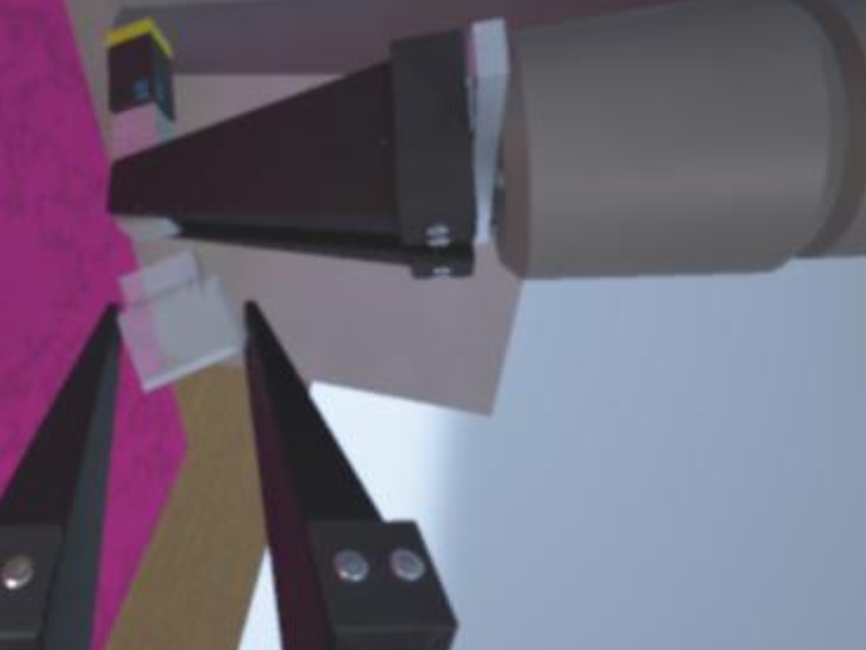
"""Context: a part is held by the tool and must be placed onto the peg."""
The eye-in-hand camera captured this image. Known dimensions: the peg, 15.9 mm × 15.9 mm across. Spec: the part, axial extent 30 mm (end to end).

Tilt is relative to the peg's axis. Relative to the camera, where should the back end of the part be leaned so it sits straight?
Away from the camera
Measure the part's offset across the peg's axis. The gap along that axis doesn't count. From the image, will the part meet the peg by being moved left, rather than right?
Yes
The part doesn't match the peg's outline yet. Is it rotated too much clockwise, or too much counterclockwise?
It's rotated too much clockwise.
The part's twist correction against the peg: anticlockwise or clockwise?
The twist correction is anticlockwise.
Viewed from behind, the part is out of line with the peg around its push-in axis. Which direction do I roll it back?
Counterclockwise
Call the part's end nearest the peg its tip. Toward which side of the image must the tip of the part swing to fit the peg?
Right
